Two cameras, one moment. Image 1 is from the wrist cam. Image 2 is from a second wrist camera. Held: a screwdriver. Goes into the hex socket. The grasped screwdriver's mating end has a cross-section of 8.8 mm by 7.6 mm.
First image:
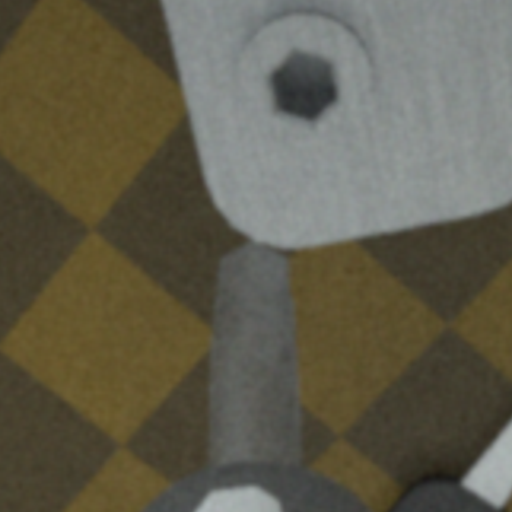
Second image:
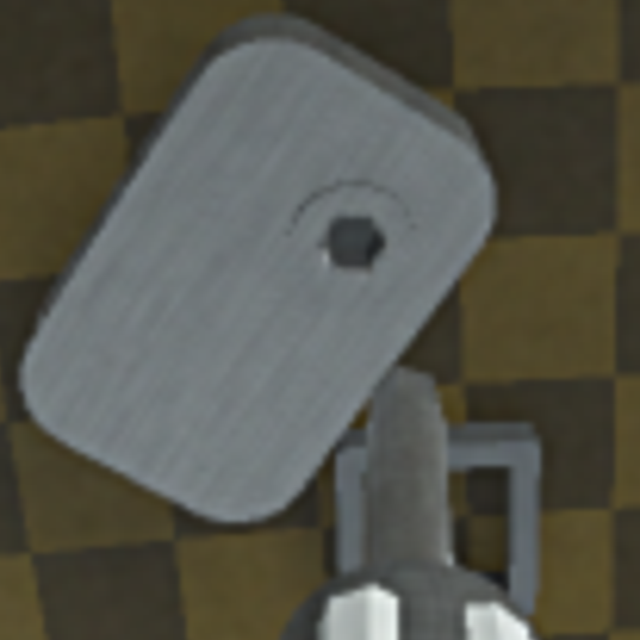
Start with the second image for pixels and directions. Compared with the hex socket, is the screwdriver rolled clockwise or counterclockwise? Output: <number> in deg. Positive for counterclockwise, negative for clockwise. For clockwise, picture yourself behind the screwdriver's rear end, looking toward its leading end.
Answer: -12
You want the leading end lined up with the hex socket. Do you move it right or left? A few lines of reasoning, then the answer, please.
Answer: Leading end at (405, 398), hex socket at (353, 245)
Gap along the axis ≈ 58.6 mm
Pushed straight in, it lands at (379, 243)
Its miss has a component of 26.1 px right
Scale that way ≈ 6.74 px/mm
Offset = 26.1 / 6.74 = 3.9 mm
Answer: left
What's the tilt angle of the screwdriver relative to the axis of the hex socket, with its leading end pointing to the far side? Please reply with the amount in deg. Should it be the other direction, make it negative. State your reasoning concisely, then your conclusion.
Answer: If it were straight, the screwdriver would be seen about 24° from end-on
It's seen about 21° from end-on
Its rear end leans 24 - 21 = 3° to the near side, so its leading end points to the far side
Answer: 3
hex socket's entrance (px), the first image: (304, 88)
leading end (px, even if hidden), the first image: (253, 276)
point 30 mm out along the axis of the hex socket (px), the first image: (290, 163)
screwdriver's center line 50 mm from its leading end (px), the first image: (255, 483)
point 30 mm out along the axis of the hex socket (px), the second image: (362, 316)
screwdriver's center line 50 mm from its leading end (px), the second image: (407, 582)
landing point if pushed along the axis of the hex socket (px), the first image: (285, 110)
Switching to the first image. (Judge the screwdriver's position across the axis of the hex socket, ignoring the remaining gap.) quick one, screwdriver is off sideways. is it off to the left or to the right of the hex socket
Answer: to the left
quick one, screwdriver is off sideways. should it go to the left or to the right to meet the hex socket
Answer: to the right
